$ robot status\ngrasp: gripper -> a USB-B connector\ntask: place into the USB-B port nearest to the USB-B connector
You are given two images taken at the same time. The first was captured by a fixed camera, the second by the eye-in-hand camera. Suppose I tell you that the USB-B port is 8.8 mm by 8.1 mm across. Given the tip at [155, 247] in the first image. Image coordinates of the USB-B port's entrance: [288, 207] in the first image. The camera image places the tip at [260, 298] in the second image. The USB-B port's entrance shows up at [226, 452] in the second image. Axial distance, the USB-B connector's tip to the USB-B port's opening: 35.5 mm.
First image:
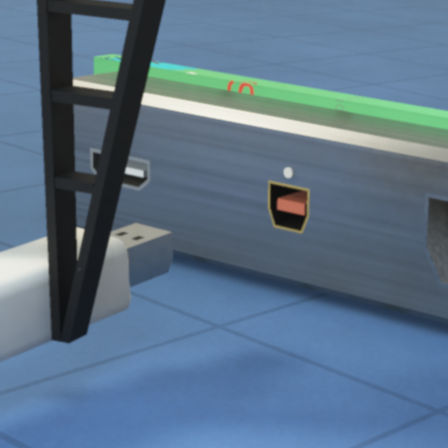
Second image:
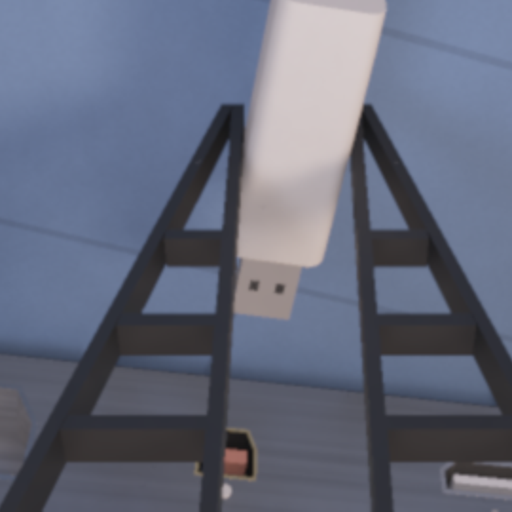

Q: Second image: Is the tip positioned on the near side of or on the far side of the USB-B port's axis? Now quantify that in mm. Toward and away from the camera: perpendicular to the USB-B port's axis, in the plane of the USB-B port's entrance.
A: Near side, 0.2 mm
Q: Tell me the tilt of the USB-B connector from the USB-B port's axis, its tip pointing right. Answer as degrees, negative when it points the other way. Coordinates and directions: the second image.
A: -1
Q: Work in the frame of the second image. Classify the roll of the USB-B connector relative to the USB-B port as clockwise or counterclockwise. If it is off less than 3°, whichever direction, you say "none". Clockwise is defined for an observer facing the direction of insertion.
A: none
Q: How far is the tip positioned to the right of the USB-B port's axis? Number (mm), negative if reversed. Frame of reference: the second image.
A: 0.3
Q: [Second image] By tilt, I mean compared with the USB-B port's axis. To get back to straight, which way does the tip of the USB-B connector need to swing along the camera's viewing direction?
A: Away from the camera
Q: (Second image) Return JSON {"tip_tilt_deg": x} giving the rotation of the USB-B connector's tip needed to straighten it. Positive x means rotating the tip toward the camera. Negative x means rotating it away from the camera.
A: {"tip_tilt_deg": -3}
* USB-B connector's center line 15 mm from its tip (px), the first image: [87, 273]
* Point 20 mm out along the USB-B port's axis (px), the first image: [218, 229]
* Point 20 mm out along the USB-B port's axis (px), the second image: [243, 369]
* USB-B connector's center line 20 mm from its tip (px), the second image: [285, 187]
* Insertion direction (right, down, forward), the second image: [-0.16, 0.83, 0.54]
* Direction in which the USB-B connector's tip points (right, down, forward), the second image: [-0.18, 0.85, 0.49]
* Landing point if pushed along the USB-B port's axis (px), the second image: [228, 453]
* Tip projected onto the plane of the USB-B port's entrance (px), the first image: [287, 206]
